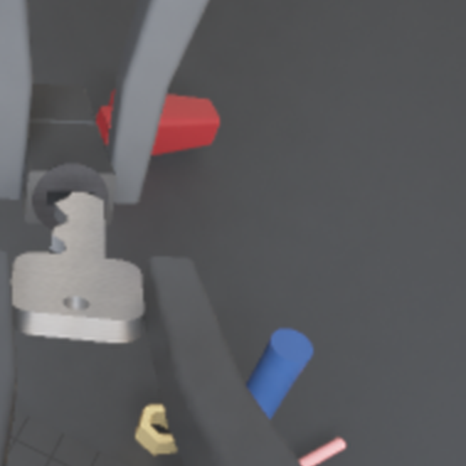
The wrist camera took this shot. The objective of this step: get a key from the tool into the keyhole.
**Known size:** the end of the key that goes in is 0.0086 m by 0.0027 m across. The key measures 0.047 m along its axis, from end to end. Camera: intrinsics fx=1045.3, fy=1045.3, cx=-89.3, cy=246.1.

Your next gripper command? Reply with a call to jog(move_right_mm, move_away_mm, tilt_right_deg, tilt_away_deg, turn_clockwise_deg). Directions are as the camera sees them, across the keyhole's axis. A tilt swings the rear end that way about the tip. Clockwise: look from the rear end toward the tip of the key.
jog(-1.6, 3.9, 7, 2, 0)

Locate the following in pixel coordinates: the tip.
(79, 199)

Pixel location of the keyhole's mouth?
(70, 199)

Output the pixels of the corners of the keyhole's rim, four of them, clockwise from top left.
(47, 190), (94, 192), (93, 207), (46, 205)

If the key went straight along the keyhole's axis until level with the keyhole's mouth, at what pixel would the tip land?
(73, 178)

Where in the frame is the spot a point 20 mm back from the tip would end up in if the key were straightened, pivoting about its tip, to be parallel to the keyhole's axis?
(92, 247)
